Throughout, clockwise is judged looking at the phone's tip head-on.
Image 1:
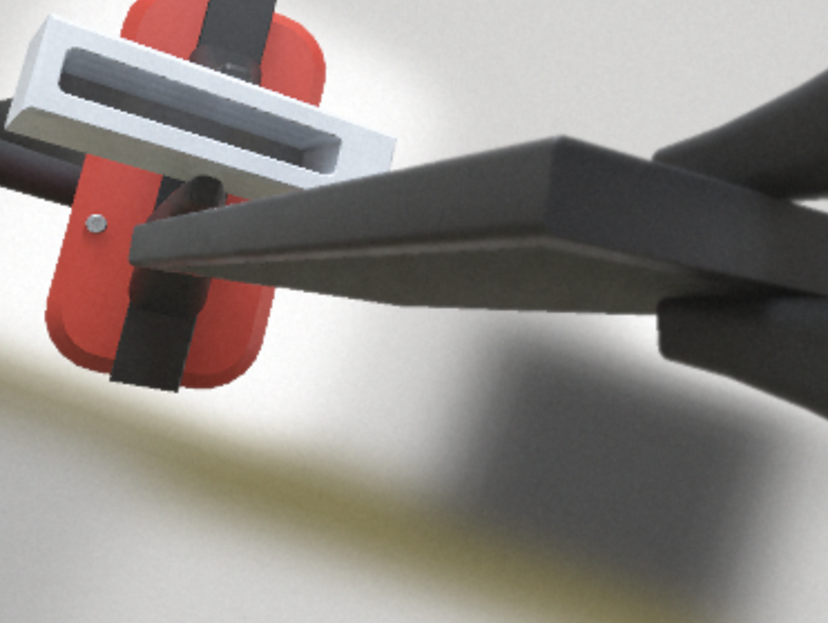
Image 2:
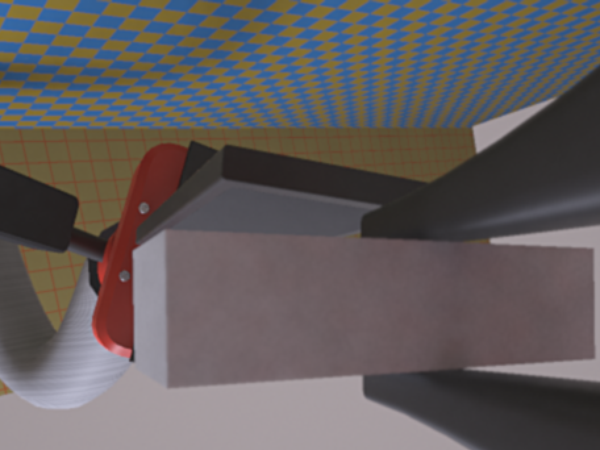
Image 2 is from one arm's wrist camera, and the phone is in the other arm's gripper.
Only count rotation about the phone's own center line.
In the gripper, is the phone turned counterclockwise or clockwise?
counterclockwise

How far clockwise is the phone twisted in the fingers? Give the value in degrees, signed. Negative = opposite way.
-11

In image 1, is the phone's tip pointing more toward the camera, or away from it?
away
